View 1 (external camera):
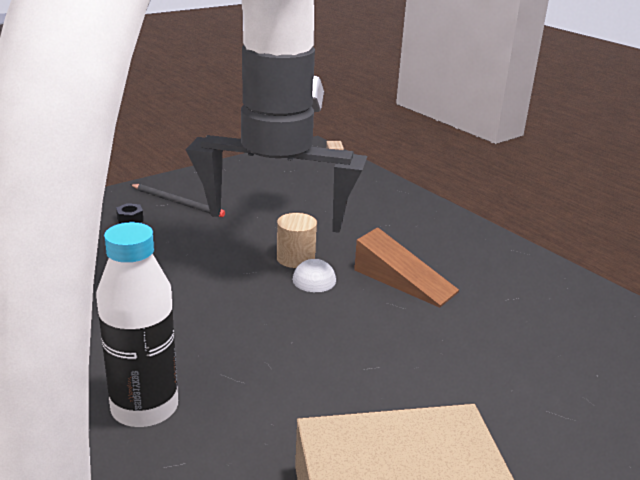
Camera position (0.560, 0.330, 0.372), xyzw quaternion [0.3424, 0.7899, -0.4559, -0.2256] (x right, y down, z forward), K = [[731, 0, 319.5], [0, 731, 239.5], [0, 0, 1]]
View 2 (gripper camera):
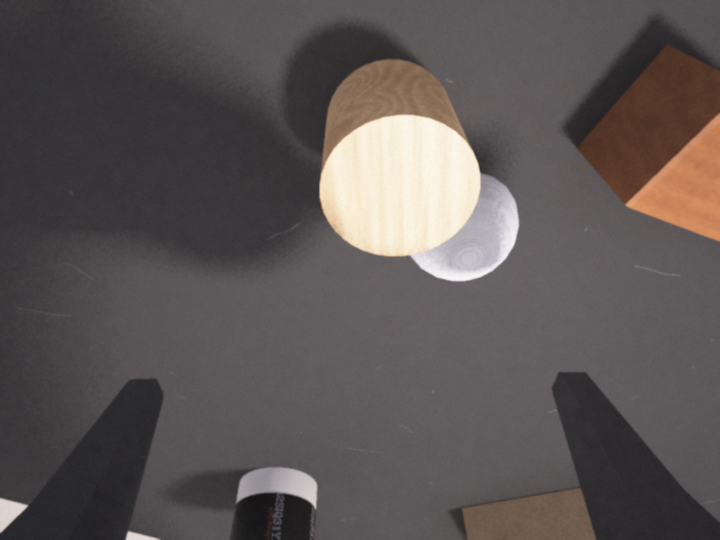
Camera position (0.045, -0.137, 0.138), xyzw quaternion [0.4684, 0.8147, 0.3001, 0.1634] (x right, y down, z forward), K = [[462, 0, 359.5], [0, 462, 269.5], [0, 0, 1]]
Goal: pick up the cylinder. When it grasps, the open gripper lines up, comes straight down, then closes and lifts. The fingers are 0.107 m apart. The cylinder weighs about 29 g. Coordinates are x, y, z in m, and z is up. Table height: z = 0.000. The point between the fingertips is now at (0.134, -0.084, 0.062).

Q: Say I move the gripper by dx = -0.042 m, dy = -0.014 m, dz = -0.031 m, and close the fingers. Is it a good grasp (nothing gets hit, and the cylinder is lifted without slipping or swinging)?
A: Yes.

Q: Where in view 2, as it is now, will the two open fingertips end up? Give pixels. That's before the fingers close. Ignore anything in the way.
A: (186, 187) and (594, 182)

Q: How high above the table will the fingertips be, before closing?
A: 0.031 m
